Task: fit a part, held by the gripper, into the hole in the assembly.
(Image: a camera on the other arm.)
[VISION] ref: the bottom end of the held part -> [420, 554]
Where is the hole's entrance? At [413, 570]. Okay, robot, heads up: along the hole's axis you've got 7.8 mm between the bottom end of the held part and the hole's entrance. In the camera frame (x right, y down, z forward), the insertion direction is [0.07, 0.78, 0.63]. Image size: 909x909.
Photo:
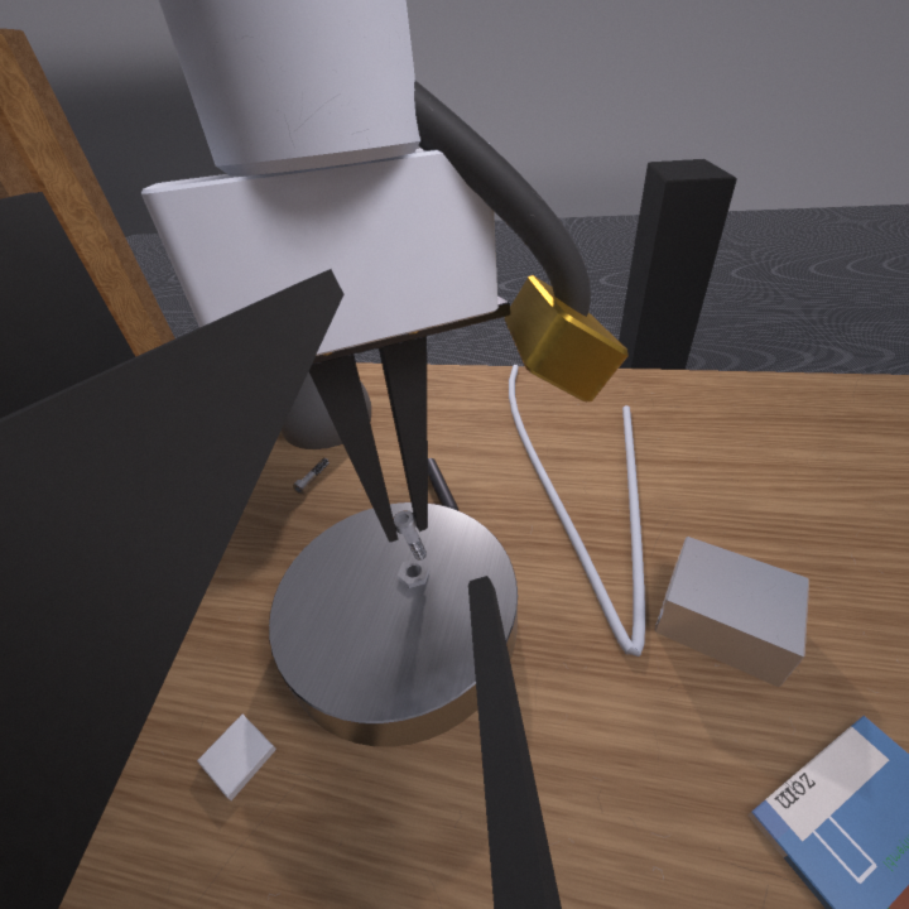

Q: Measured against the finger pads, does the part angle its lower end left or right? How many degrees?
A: 10° right
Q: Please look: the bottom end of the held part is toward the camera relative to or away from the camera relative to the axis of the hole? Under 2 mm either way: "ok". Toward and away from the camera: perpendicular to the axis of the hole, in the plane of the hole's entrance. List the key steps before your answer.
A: Lower end at [420, 554], hole at [413, 570]
Gap along the axis ≈ 7.8 mm
Pushed straight in, it lands at [422, 562]
Its miss has a component of 5.4 px away from the camera
Scale that way ≈ 1.31 px/mm
Offset = 5.4 / 1.31 = 4.1 mm
So: Away
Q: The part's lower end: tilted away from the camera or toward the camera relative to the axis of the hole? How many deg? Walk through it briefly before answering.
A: Lower end at [420, 554]
30 mm back along its center line: [407, 528]
If it were straight, that would be at [414, 521]
The difference has a component of 5.0 px toward the camera
At about 1.3 px/mm, that's 5.0 / 1.3 = 3.8 mm
Its back end leans asin(3.8 / 30) = 7° that way, so its lower end points away from the camera
So: 7° away
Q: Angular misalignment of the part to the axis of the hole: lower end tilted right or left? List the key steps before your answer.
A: Lower end at [420, 554]
30 mm back along its center line: [407, 528]
If it were straight, that would be at [414, 521]
The difference has a component of 7.8 px left
At about 1.79 px/mm, that's 7.8 / 1.79 = 4.4 mm
Its back end leans asin(4.4 / 30) = 8° that way, so its lower end points right
So: Right
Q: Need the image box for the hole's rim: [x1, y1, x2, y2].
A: [406, 564, 420, 576]
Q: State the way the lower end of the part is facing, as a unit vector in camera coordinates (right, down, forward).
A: [0.19, 0.65, 0.73]
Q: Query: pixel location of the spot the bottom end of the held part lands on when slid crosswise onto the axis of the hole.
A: [411, 562]
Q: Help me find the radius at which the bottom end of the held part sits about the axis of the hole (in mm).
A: 7.6
